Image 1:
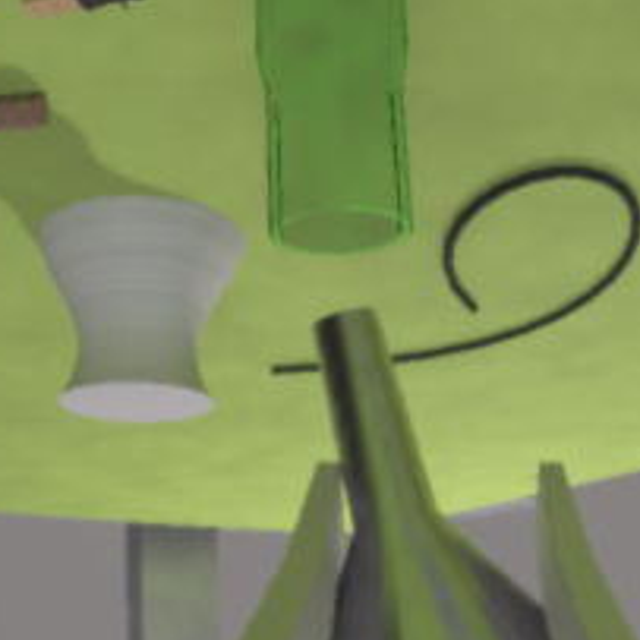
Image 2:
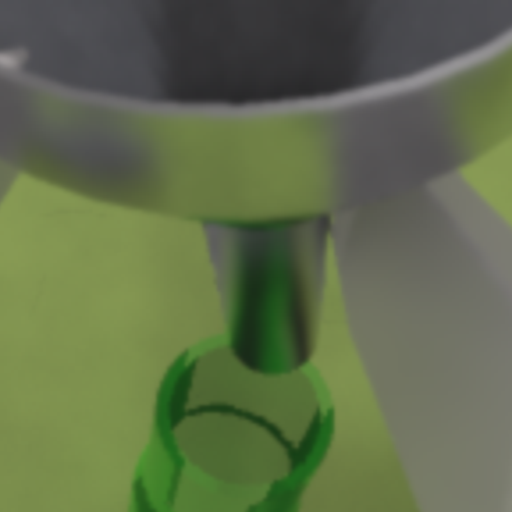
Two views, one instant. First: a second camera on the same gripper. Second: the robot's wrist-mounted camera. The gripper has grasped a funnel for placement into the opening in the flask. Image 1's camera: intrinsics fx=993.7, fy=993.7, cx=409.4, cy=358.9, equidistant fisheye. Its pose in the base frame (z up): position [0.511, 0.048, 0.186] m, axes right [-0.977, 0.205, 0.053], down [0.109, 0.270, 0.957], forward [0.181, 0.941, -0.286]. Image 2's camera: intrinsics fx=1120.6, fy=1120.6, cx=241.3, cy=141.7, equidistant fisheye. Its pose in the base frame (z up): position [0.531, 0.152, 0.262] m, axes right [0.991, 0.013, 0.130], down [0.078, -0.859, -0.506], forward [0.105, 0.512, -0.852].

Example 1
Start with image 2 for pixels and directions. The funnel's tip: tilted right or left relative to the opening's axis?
right
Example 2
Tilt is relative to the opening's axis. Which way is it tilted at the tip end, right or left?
right
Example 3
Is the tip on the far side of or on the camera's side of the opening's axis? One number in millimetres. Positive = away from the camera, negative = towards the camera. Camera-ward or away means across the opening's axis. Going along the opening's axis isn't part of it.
5.7
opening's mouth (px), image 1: (341, 232)
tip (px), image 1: (344, 319)
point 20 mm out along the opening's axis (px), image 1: (347, 348)
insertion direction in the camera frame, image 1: [-0.07, -0.98, 0.20]
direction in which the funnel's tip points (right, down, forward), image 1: [-0.25, -0.95, 0.20]
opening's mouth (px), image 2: (245, 412)
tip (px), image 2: (273, 334)
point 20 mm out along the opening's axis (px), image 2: (268, 351)
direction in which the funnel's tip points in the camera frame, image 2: [0.05, 0.61, 0.79]
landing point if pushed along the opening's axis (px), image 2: (258, 376)
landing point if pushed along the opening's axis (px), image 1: (340, 243)
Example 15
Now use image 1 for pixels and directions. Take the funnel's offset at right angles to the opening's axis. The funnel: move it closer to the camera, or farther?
Closer
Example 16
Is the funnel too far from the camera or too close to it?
Too far from the camera, by 5.7 mm.
